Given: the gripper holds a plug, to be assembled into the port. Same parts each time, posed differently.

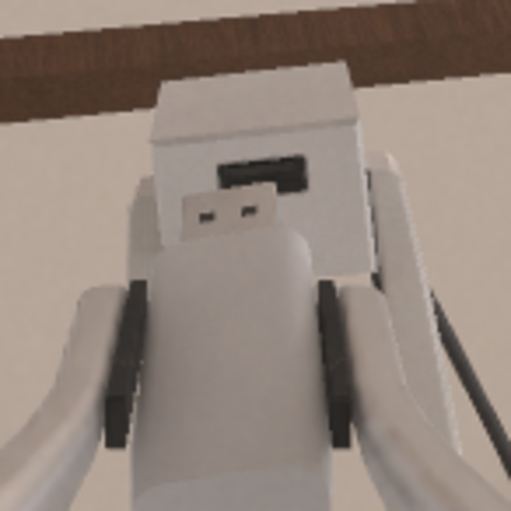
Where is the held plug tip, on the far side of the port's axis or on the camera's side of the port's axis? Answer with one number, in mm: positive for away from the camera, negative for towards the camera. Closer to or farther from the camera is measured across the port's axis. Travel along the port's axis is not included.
-3.8

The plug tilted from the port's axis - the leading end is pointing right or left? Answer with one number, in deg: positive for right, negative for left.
-1

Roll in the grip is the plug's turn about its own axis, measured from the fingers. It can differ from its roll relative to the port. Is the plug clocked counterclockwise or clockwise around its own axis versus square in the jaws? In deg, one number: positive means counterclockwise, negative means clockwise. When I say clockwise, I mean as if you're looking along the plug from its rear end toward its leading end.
9

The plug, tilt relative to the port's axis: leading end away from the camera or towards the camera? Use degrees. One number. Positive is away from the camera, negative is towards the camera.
-7

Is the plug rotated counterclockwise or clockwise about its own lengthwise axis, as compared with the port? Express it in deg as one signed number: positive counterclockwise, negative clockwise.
3

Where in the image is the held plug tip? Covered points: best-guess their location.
(231, 203)

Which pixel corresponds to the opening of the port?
(262, 177)

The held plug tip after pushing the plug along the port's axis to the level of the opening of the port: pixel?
(232, 151)

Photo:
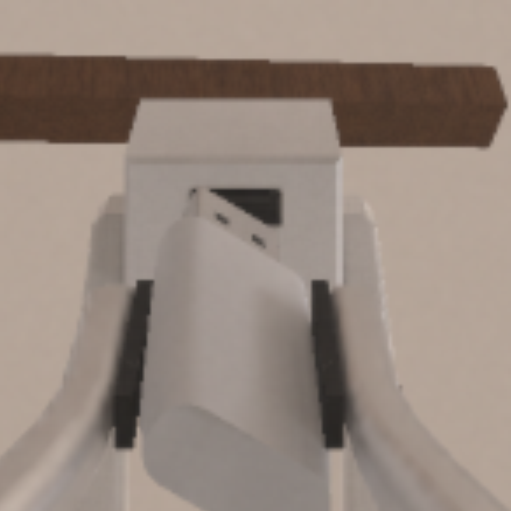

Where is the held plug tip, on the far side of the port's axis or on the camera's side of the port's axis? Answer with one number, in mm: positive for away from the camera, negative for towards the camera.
-2.9

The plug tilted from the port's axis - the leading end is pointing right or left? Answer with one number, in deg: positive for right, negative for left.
-2

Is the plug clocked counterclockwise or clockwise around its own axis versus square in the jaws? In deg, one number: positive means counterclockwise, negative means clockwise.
-32

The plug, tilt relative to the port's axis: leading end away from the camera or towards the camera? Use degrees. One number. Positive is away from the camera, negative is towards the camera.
-2

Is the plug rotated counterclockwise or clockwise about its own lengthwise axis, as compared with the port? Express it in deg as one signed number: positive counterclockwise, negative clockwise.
-32

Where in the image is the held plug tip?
(229, 222)

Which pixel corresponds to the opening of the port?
(235, 207)

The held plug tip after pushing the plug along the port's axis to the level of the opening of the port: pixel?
(231, 186)

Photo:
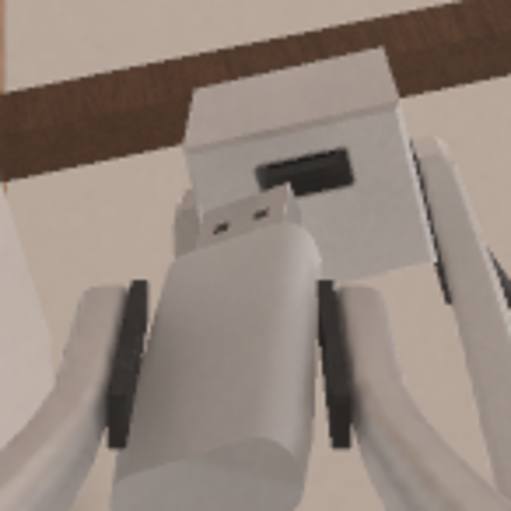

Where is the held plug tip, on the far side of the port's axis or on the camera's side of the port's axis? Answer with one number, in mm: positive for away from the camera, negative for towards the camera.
1.3

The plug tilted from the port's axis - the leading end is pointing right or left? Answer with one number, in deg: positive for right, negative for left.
4

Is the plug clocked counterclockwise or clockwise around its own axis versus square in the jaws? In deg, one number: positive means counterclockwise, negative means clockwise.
22

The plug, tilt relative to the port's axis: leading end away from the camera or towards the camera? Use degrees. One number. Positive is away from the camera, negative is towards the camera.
-4

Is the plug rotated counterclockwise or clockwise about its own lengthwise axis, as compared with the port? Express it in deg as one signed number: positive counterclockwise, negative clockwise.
9

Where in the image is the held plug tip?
(252, 212)

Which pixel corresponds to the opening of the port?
(304, 175)

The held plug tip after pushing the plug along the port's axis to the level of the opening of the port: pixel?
(253, 185)

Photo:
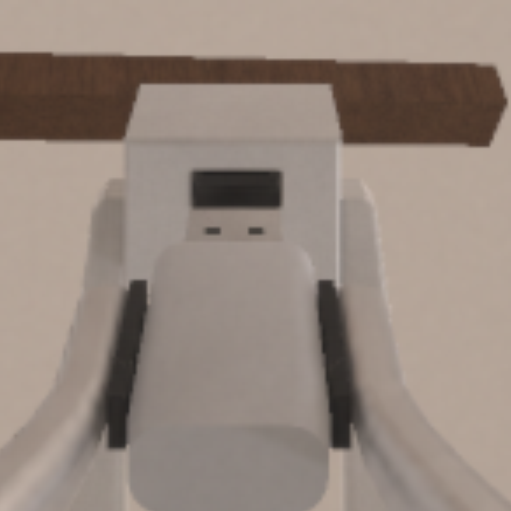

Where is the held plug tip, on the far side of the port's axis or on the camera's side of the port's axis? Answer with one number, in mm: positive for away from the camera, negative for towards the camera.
0.0

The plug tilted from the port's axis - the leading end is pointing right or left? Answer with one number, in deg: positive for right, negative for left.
0

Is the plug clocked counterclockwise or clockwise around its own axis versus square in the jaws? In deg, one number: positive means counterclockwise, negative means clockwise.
0

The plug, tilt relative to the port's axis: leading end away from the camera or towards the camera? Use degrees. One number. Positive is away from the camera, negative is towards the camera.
0

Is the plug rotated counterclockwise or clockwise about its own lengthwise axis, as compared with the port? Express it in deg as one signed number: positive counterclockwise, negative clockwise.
0

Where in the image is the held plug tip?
(234, 227)

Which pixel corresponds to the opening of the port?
(235, 189)

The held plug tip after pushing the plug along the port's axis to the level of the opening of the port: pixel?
(235, 189)

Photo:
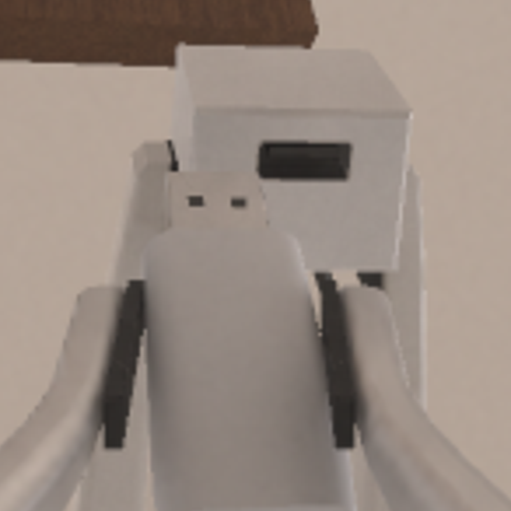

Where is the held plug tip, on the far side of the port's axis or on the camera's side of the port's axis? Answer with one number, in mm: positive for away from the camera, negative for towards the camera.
-4.8

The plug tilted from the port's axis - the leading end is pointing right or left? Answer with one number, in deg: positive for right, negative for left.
5

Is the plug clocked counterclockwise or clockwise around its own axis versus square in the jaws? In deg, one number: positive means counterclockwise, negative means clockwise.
-7

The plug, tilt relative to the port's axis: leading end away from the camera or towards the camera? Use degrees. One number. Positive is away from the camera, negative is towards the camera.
-11

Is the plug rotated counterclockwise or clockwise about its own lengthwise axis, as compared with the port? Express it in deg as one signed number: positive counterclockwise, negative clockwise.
0

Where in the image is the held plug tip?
(210, 185)

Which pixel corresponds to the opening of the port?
(304, 160)

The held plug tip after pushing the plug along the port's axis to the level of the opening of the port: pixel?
(205, 165)

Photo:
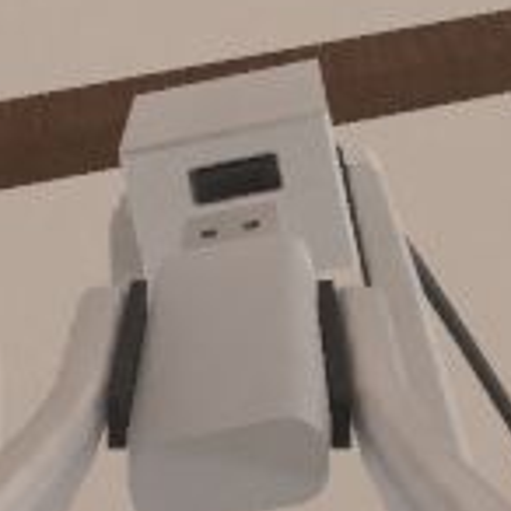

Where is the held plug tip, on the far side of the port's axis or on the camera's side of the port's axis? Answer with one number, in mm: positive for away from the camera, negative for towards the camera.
0.1

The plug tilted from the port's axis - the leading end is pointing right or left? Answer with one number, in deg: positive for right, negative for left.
0

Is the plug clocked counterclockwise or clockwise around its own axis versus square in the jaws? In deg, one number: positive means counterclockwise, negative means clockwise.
12

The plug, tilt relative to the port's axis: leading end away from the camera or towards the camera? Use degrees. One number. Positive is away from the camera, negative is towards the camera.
0

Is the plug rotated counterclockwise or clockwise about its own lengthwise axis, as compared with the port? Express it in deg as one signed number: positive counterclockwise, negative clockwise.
0

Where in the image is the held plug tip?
(234, 225)

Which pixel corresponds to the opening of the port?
(235, 179)

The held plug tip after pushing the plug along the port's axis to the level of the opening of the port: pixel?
(235, 179)

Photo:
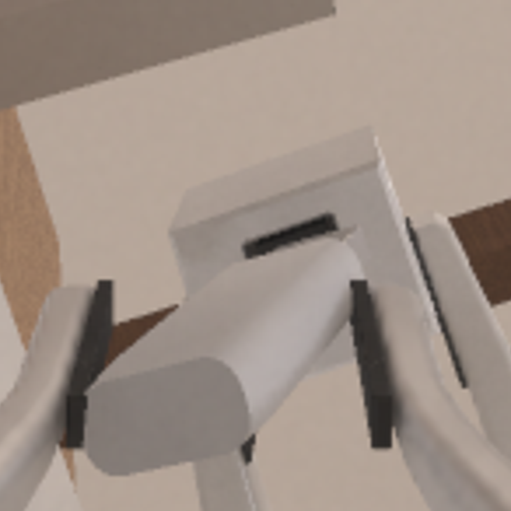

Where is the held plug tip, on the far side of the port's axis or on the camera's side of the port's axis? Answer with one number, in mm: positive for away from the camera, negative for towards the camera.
-1.4

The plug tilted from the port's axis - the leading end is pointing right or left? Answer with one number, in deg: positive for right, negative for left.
19

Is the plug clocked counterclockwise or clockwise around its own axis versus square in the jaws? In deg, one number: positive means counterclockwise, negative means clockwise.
20

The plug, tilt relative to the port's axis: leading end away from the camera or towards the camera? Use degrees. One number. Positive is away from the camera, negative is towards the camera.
-2

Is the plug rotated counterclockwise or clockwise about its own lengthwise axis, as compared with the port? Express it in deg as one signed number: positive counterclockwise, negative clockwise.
1

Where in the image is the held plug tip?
(324, 253)

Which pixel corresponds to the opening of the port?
(293, 248)

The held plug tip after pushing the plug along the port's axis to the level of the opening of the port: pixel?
(323, 238)
